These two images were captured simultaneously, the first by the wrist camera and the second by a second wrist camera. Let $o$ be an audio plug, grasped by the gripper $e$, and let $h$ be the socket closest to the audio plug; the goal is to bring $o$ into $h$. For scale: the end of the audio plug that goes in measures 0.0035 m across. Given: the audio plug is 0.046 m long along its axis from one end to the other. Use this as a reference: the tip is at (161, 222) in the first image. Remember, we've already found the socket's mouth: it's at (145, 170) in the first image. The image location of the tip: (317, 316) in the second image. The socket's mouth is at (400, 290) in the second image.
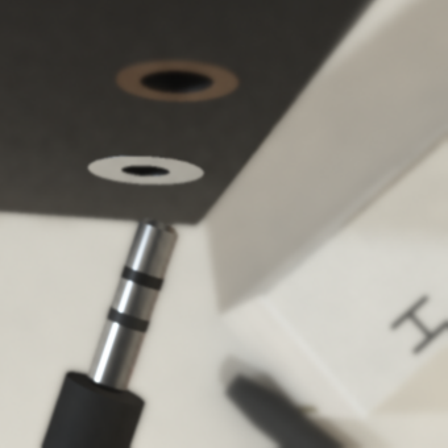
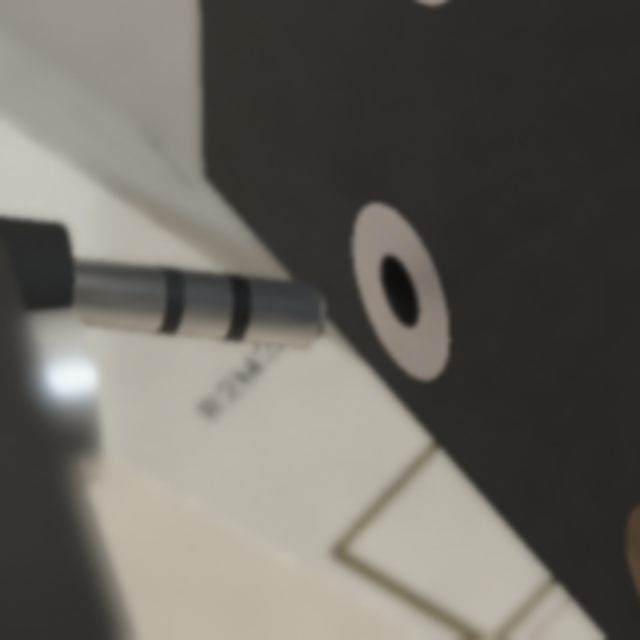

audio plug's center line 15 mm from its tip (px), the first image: (101, 399)

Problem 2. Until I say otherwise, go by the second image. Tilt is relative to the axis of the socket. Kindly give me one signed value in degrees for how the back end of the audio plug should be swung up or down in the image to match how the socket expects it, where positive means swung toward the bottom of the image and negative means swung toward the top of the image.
+20°
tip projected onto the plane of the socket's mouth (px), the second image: (384, 298)

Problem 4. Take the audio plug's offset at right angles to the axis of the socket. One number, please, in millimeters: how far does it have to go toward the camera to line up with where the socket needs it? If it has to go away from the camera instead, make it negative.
+2 mm
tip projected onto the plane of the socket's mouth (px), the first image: (162, 175)
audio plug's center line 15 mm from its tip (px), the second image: (36, 286)

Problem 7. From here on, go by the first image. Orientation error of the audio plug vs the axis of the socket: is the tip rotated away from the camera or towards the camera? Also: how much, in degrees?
towards, 12°

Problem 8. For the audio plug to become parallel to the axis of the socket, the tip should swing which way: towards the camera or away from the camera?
away
